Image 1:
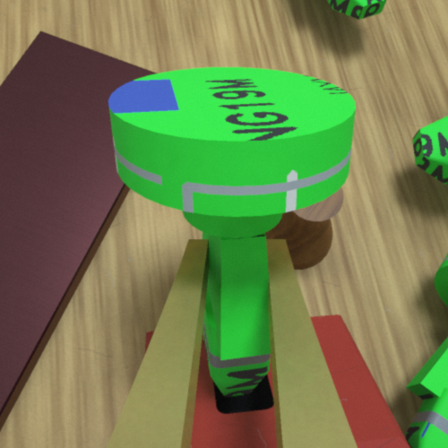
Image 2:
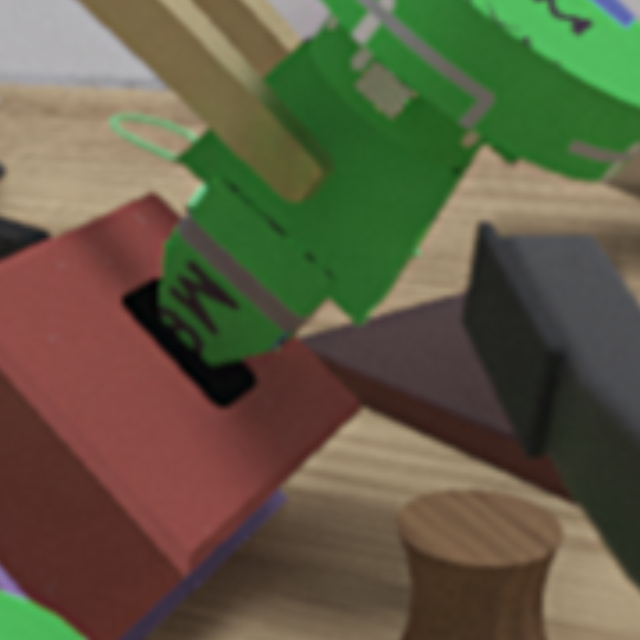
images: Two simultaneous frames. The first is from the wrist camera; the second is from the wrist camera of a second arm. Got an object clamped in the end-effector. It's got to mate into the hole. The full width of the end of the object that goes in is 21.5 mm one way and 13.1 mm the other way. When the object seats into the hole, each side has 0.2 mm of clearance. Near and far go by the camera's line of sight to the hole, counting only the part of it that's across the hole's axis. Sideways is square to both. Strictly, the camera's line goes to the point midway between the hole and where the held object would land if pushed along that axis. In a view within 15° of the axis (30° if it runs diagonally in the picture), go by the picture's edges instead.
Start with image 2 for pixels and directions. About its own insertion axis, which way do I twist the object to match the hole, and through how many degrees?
Clockwise, through 2.9 degrees.

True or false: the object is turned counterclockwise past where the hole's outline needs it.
True

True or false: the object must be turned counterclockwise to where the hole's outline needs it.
False

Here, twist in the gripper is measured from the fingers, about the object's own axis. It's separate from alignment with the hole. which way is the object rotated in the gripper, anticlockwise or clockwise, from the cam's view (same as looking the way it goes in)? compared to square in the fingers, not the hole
anticlockwise

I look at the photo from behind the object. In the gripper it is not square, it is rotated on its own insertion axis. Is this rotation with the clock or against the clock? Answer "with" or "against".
against

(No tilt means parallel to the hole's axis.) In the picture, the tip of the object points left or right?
right

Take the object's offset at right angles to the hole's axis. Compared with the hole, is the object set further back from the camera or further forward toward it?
Further back
